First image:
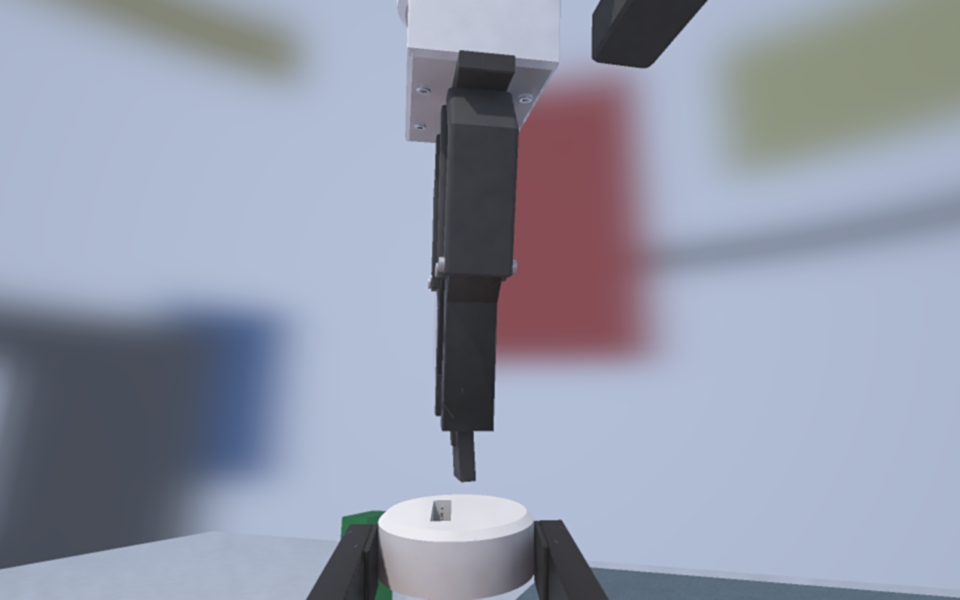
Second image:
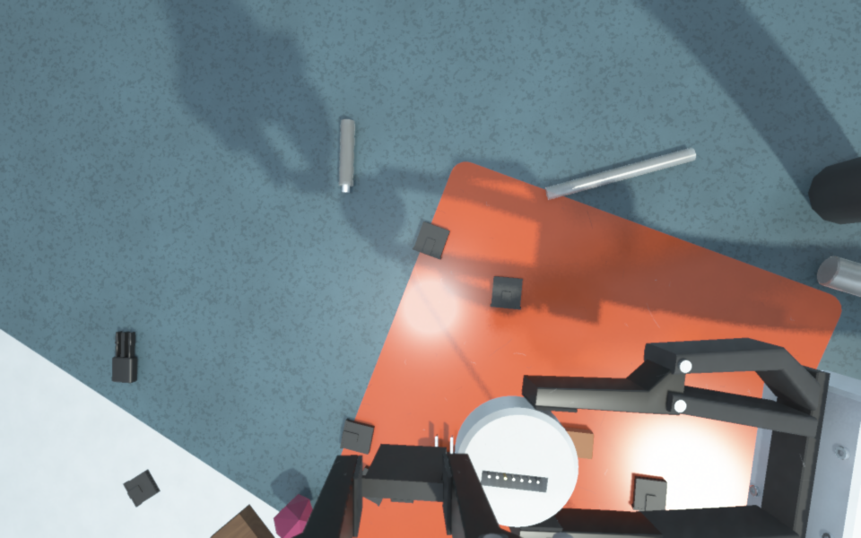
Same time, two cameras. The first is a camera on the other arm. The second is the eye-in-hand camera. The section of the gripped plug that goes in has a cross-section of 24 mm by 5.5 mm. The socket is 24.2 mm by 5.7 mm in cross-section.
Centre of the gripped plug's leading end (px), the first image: (464, 478)
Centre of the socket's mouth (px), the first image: (441, 509)
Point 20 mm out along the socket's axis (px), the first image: (441, 439)
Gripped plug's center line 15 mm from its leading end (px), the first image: (462, 436)
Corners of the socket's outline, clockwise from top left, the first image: (433, 500), (451, 499), (451, 521), (429, 521)
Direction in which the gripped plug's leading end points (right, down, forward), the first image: [0.06, 0.97, -0.22]
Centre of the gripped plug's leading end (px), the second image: (413, 452)
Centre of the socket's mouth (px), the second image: (514, 481)
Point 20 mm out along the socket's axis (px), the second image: (524, 511)
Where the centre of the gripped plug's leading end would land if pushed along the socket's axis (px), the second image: (413, 450)
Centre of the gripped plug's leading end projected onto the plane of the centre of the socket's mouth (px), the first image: (464, 483)

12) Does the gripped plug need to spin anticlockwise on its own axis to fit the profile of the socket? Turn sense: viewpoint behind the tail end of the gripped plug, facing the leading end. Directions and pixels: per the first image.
No

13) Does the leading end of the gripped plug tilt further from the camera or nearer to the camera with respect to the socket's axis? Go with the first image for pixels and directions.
Nearer

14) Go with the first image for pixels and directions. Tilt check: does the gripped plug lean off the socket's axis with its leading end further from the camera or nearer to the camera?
Nearer

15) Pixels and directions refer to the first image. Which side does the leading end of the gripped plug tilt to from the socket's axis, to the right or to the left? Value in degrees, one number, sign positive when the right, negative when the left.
2.4

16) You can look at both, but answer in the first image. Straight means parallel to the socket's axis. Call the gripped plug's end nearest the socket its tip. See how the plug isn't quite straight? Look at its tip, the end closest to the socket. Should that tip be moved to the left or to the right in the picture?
Left

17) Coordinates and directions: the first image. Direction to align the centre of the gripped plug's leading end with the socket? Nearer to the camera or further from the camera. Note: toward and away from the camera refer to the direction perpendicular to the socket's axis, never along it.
Nearer

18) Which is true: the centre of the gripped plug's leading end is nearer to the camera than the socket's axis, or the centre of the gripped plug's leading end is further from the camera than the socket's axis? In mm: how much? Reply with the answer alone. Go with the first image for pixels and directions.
Further, 38 mm

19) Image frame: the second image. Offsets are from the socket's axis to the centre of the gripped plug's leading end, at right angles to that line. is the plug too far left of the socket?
yes

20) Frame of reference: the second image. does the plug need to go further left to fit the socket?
no
